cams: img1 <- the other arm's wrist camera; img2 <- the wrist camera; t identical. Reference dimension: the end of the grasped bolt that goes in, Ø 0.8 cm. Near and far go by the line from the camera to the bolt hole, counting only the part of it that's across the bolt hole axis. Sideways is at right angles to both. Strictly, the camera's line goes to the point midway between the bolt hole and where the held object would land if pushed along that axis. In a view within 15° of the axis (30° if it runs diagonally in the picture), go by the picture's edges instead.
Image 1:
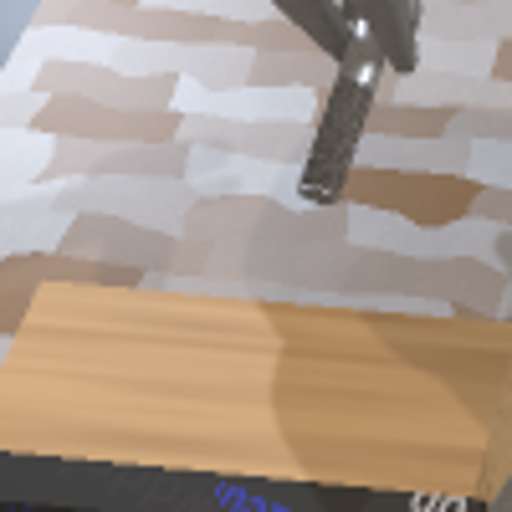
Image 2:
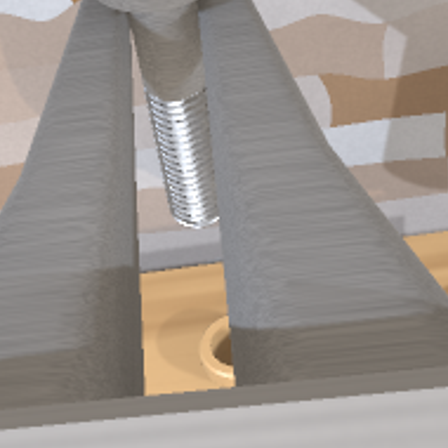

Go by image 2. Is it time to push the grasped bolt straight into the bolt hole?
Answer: Not yet. Swing the grasped bolt's back end 7° further from the camera, pivoting on its tip. Shift the grasped bolt 1.3 mm to the right and 1.9 mm nearer to the camera. Then push it straight in.
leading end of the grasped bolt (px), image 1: [317, 196]
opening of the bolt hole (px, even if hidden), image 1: [275, 319]
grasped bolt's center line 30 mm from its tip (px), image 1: [363, 64]
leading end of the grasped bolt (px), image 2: [198, 206]
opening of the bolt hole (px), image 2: [238, 342]
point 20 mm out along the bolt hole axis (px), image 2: [218, 252]
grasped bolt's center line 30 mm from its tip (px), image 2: [168, 41]
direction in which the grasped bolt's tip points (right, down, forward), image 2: [0.16, 0.67, 0.72]
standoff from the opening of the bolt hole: 27.6 mm
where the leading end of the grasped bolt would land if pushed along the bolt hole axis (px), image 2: [228, 334]
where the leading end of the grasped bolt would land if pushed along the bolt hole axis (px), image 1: [270, 322]
